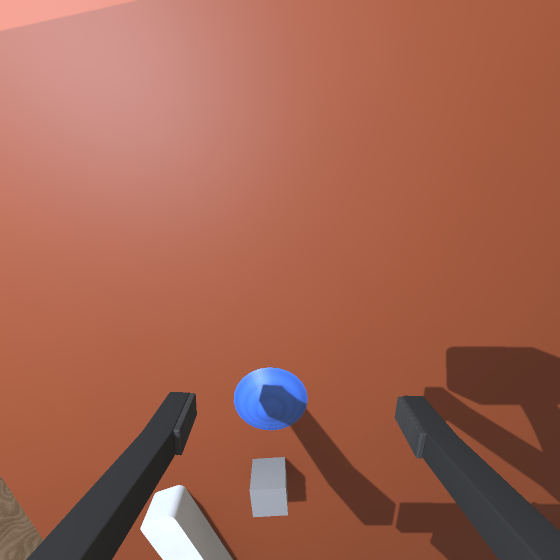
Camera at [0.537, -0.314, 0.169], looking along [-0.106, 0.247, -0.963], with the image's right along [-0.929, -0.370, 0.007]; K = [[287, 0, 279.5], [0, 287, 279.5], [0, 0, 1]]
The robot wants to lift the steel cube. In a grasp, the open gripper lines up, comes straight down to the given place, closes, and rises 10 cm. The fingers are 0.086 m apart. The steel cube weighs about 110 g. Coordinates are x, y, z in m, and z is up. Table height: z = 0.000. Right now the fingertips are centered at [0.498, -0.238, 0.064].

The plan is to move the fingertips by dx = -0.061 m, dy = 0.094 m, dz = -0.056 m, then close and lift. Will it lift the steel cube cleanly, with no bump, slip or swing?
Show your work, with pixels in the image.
Open fingertips: [260, 479] and [379, 480]
Their height above the table: 0.009 m
Way in: a finger hits the steel cube at [256, 506].
Answer: No.

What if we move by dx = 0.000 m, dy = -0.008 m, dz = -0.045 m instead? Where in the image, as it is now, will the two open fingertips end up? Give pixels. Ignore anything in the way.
[222, 338] and [371, 341]

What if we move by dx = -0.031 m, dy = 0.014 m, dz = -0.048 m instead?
[259, 383] and [398, 385]

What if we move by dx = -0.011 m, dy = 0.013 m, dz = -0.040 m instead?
[227, 379] and [375, 382]

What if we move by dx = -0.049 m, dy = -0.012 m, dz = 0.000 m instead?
[313, 417] and [507, 419]
